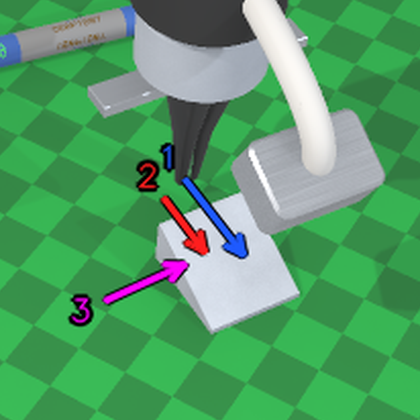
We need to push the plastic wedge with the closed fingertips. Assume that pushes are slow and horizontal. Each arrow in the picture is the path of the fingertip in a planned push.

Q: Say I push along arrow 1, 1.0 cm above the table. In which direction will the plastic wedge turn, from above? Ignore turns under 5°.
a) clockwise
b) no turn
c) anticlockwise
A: a
